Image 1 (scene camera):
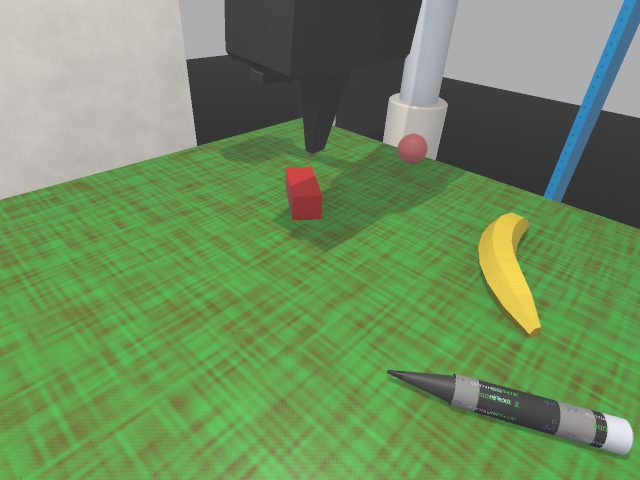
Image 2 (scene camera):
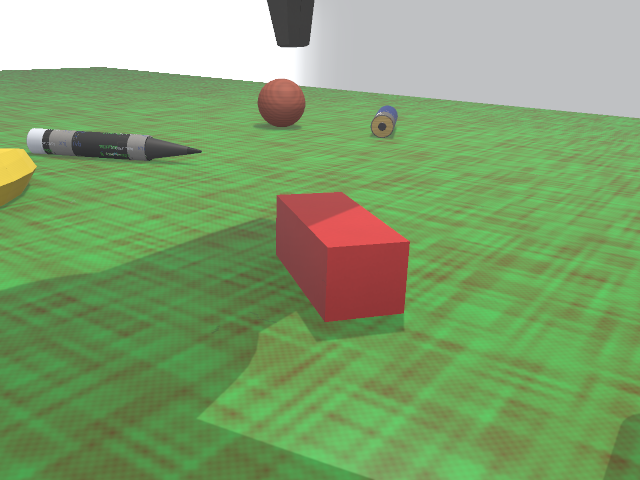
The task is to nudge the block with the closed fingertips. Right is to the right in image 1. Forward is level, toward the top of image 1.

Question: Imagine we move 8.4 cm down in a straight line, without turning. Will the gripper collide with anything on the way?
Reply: Yes
